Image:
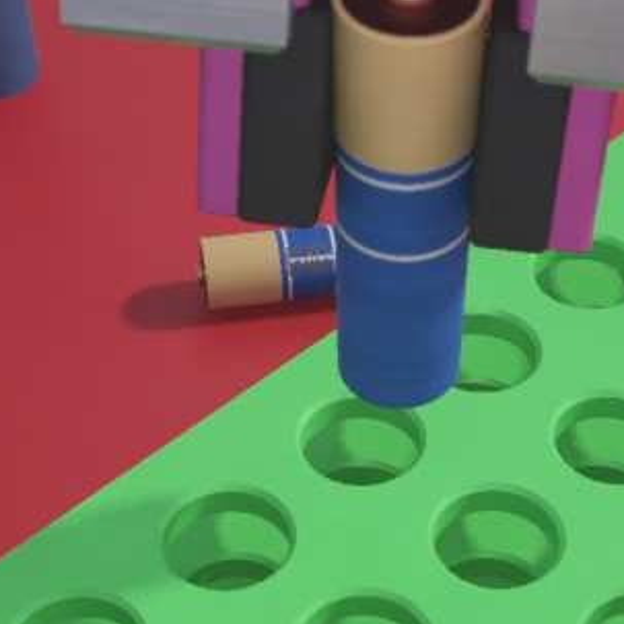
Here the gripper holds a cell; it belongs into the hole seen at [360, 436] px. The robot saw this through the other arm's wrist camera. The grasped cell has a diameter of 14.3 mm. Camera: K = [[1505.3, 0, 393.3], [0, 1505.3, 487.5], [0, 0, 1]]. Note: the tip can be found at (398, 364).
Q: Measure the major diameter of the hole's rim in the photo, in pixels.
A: 121 px
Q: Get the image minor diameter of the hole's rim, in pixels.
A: 88 px
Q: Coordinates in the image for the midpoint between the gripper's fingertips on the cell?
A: (399, 193)
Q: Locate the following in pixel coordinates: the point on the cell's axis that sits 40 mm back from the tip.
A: (407, 83)
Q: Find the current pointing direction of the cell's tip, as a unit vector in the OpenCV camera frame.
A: [-0.02, 0.61, 0.79]
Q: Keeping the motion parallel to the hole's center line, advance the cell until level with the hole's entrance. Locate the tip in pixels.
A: (394, 486)
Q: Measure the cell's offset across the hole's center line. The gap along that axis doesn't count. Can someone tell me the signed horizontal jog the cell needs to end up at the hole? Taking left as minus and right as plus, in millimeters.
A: -4.5 mm
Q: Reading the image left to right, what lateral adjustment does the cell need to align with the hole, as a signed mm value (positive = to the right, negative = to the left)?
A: -4.5 mm
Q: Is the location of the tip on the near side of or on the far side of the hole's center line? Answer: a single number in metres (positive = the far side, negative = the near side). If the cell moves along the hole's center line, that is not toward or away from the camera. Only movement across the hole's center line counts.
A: -0.0085
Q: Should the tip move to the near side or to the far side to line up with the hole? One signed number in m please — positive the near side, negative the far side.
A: -0.0085
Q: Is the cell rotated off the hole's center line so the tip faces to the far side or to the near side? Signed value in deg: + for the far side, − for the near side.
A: +4
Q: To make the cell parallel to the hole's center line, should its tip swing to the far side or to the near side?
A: near side
